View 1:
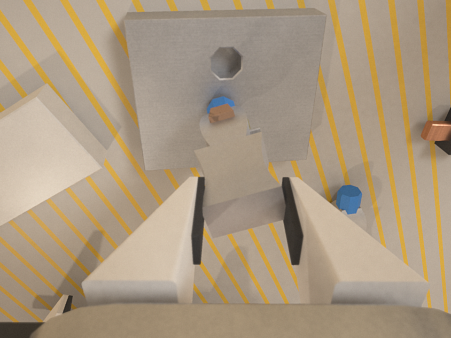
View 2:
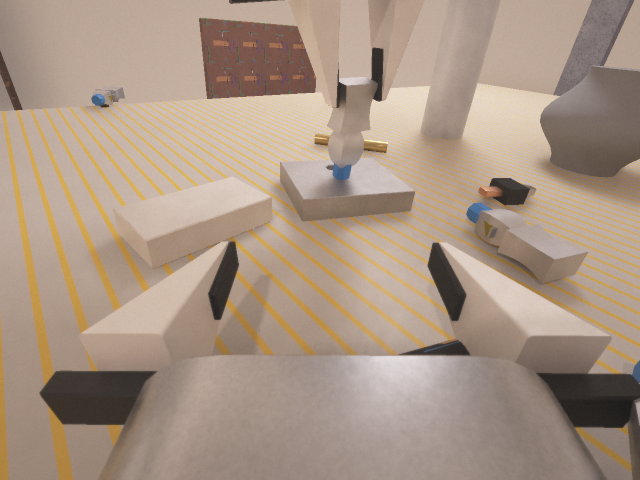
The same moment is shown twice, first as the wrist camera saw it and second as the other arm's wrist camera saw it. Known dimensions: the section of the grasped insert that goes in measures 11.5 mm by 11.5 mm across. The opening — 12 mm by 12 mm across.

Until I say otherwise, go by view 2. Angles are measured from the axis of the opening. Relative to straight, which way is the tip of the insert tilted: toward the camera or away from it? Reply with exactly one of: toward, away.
away
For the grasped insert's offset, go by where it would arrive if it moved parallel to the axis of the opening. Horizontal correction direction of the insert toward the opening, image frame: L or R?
L
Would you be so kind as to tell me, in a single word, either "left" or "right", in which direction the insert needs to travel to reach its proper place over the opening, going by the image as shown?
left
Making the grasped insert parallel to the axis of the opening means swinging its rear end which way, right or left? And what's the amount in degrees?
2.4° left
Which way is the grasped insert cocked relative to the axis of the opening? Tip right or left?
Left
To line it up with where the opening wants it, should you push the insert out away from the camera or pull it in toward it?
Push out
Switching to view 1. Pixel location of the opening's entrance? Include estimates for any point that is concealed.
[226, 63]
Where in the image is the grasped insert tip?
[221, 108]
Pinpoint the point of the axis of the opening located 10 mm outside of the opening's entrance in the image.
[230, 72]
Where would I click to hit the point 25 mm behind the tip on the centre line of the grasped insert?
[229, 142]
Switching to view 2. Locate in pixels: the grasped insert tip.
[341, 176]
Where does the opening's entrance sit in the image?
[334, 167]
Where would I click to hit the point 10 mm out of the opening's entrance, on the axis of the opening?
[336, 154]
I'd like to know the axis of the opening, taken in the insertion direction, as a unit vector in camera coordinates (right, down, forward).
[-0.07, 0.85, 0.52]
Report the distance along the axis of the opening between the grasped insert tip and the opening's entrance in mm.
0.8 mm
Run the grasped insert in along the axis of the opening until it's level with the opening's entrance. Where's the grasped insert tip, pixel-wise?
[341, 177]
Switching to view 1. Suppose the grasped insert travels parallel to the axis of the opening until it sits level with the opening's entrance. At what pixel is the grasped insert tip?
[220, 107]
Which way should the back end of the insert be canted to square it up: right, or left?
It should be canted right.
